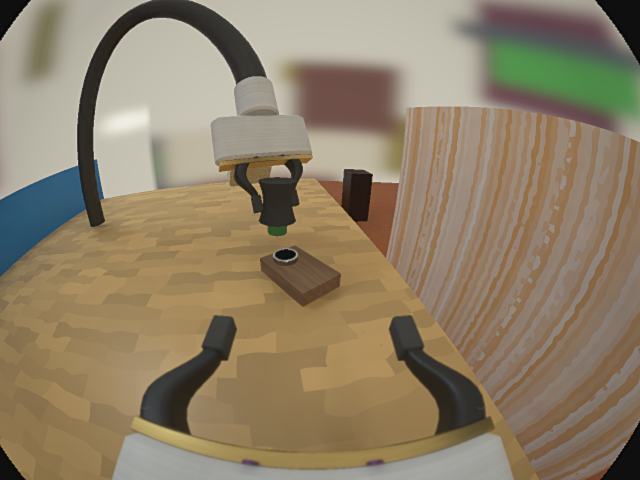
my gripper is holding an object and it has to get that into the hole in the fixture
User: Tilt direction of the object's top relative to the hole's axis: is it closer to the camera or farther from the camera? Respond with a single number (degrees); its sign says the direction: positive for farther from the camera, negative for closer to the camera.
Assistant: +2
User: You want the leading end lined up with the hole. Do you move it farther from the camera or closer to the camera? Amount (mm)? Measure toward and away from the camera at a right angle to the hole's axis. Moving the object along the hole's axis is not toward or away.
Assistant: Can't tell exactly from this view: somewhere between 19.0 mm closer and 8.0 mm closer. I'd look again from closer, or from another side.
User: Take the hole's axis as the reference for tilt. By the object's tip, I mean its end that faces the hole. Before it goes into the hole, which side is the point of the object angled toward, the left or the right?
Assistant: It's angled toward the left.
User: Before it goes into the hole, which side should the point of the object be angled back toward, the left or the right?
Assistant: It should be angled back toward the right.
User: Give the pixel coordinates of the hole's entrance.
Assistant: (285, 254)
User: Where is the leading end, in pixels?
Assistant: (277, 232)
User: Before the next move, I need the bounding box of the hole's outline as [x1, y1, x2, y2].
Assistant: [274, 249, 296, 260]
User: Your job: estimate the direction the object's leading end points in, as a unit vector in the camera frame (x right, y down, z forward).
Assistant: [-0.06, 0.90, 0.43]
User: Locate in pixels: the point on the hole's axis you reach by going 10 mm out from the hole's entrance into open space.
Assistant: (285, 247)
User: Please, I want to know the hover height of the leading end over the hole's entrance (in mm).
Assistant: 23.6
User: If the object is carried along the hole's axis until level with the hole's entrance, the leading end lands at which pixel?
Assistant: (278, 249)
